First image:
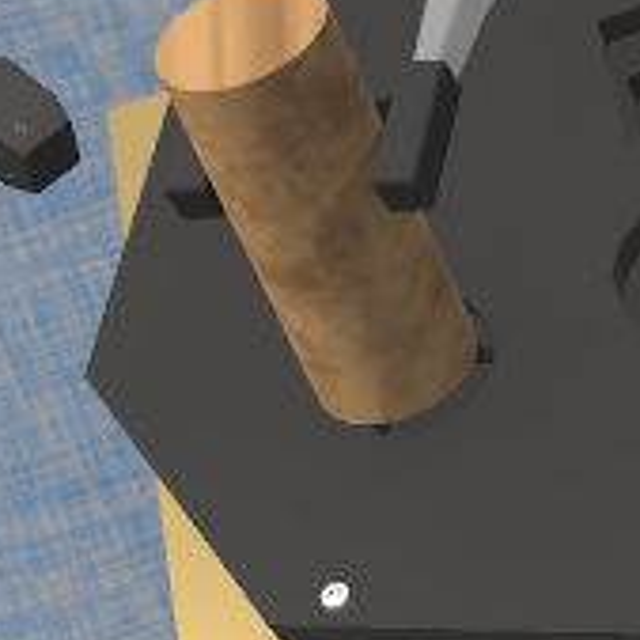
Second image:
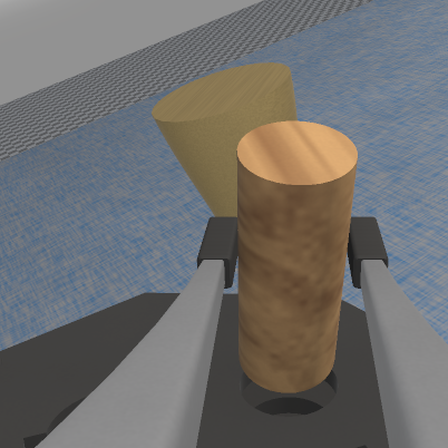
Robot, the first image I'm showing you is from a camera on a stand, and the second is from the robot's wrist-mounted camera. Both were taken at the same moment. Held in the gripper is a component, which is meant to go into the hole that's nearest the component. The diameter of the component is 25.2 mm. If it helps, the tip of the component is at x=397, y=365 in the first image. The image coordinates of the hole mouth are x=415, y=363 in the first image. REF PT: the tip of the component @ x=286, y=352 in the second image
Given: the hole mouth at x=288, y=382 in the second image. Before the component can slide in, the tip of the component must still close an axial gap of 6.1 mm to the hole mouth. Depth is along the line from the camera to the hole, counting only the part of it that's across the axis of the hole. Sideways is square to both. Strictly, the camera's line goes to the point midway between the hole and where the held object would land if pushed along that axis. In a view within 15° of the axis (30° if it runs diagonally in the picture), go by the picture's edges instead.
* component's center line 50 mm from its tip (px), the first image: x=273, y=102
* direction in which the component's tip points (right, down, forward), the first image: [0.27, 0.69, 0.68]
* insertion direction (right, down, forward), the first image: [0.28, 0.48, 0.83]
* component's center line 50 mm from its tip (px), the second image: x=294, y=198
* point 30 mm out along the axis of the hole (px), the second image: x=288, y=280
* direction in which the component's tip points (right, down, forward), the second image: [-0.04, 0.83, 0.56]
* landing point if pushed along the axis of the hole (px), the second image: x=286, y=372
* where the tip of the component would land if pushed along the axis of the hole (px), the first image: x=412, y=387

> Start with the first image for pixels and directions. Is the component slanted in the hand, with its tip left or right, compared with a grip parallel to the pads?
right

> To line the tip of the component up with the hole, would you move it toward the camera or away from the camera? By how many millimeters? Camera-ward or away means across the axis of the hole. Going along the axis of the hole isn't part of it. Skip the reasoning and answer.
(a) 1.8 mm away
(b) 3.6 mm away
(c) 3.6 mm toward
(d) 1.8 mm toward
b

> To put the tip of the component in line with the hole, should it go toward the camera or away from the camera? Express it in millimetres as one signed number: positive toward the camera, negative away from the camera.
-3.6

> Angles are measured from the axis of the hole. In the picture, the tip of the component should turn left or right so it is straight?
right

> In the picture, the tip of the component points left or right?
left

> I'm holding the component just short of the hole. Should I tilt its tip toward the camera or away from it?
Away from the camera.
